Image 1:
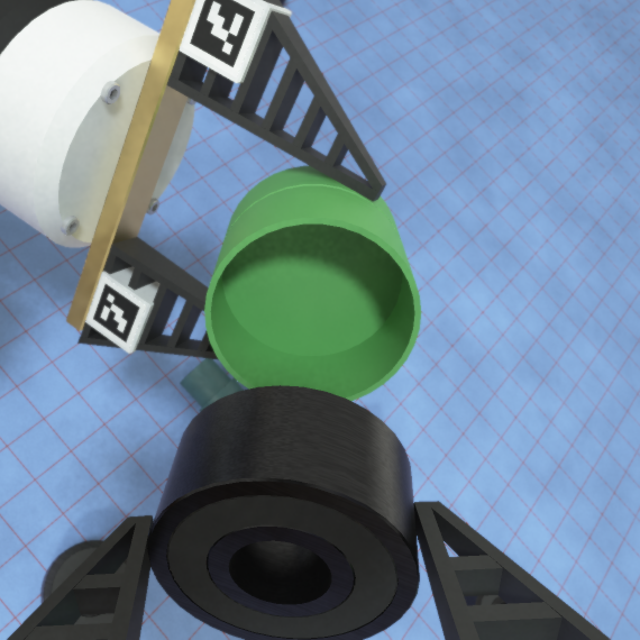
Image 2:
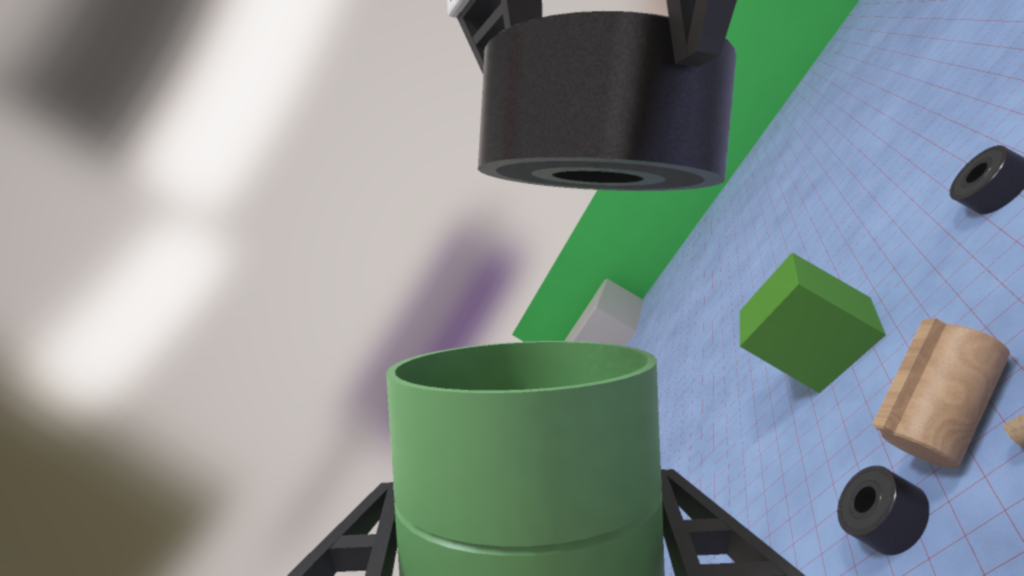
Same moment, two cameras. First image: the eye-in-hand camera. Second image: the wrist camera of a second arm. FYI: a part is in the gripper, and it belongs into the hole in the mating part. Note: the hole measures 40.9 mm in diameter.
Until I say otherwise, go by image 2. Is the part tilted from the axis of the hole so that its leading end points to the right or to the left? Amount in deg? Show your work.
Leading end at [597, 177]
10 mm back along its center line: [601, 116]
If it were straight, that would be at [594, 116]
The difference has a component of 7.0 px to the right
At about 6.08 px/mm, that's 7.0 / 6.08 = 1.2 mm
Its rear end leans asin(1.2 / 10) = 7° that way, so its leading end points to the left
So: left, 7°
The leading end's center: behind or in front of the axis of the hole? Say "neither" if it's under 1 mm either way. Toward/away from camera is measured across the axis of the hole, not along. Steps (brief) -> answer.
Image 2: leading end at [597, 177], hole at [521, 361]
Image 1: leading end at [291, 476], hole at [311, 320]
Let g be the gap along the axis, d the offset away from image 2's camera, and s the offset to the right in image 2
s ≈ 14.0 mm
In image 2 it looks 29.9 mm out along the axis: 0.98 g + 0.18 d - 0.01 s = 29.9
In image 1 it looks -3.5 mm across the axis (right is positive): 0.86 d - 0.51 s = -3.5
Solving: g = 29.9 mm, d = 4.2 mm
So: behind
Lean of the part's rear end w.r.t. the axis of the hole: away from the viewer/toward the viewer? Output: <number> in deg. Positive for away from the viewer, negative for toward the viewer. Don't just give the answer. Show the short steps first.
If it were straight, the part would be seen about 98° from end-on
It's seen about 97° from end-on
Its rear end leans 98 - 97 = 1° toward the viewer, so its leading end points away from the viewer
So: -1
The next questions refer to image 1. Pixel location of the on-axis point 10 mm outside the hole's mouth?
[311, 345]
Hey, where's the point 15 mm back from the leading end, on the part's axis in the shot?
[282, 550]
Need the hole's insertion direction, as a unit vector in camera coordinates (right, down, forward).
[0.07, -0.47, 0.88]
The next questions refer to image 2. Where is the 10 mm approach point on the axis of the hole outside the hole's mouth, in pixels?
[518, 300]
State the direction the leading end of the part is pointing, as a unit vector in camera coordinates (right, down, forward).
[-0.06, 1.00, 0.08]
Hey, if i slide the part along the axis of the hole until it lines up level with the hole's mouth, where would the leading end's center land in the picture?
[604, 353]
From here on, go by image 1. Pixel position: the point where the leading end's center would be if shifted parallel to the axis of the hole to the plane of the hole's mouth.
[295, 378]
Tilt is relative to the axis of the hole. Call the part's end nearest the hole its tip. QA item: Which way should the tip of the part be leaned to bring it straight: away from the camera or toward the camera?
The tip should be leaned 5° away from the camera.
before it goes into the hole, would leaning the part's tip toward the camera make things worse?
yes
